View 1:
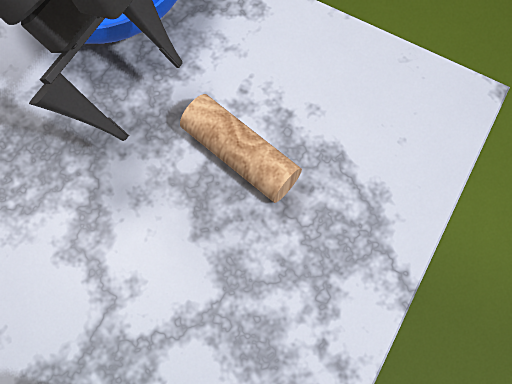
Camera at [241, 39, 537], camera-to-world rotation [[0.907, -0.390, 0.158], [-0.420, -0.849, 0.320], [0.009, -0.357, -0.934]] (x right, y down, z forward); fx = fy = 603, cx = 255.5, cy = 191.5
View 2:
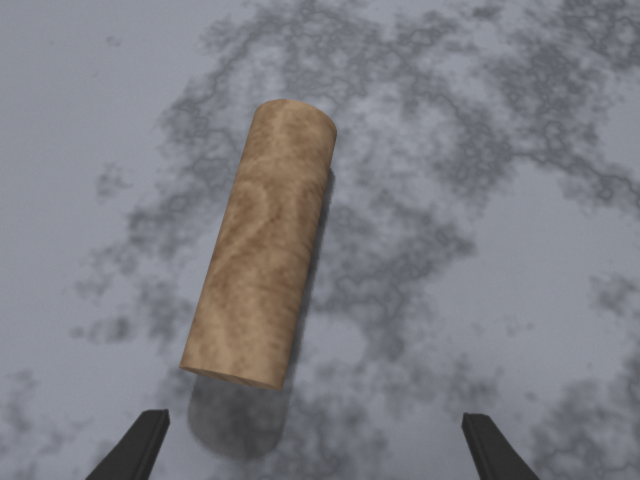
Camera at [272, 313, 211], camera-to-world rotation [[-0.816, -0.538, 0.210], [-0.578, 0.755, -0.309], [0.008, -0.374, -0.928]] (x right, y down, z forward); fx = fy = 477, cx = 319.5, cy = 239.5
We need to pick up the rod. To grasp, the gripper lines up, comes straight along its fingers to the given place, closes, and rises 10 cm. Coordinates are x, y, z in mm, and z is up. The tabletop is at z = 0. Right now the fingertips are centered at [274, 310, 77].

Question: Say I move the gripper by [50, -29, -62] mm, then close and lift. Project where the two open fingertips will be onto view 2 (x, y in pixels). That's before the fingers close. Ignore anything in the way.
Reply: [169, 288] and [350, 291]

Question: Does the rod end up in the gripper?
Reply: Yes.

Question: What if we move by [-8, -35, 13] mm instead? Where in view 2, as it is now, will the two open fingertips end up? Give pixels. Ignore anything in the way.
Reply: [269, 313] and [568, 317]
